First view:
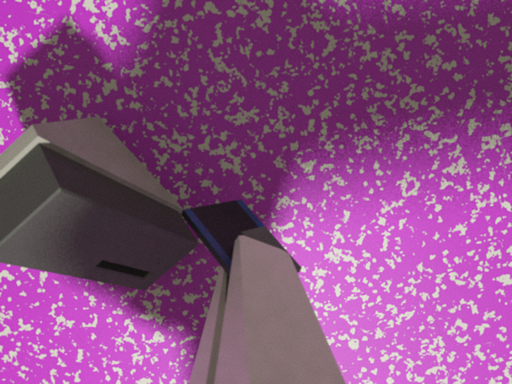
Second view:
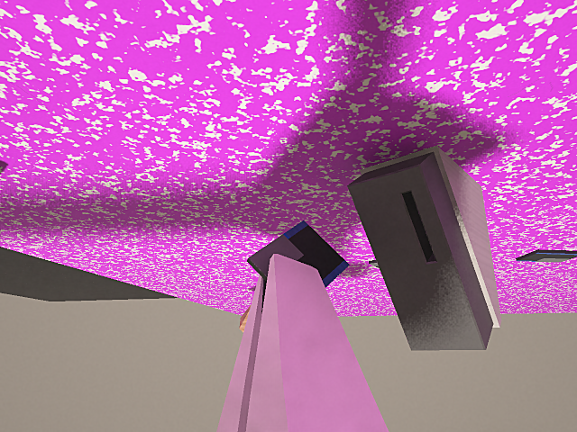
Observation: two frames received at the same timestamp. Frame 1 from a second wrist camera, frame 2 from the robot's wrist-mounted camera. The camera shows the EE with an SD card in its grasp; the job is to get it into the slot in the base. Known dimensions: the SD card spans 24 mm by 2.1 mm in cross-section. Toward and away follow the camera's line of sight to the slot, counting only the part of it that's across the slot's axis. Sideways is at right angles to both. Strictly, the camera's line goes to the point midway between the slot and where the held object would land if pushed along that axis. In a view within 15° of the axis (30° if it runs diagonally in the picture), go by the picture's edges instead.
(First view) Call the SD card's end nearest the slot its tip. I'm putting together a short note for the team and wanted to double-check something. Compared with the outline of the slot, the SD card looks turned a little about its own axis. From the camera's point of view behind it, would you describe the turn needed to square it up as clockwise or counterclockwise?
Clockwise

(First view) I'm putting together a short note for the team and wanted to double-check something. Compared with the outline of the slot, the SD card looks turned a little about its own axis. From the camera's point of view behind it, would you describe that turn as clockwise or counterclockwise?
Counterclockwise

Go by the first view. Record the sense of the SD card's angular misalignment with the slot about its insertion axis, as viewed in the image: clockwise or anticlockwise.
anticlockwise

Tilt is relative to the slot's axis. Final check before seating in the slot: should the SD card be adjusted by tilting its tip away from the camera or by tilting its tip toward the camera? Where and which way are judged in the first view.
It should be adjusted by tilting its tip 2° toward the camera.

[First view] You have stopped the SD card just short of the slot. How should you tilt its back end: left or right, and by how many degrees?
Left, 5°

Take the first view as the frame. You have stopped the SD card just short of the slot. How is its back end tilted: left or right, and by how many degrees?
Right, 5°

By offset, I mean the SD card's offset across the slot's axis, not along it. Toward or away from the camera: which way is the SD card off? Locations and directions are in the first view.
Toward the camera

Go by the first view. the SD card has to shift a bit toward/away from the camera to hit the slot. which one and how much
away, 10.8 mm

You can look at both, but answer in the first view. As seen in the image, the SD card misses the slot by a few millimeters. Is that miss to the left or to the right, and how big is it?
To the right, 34.0 mm

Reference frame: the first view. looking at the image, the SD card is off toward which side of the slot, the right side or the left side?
the right side
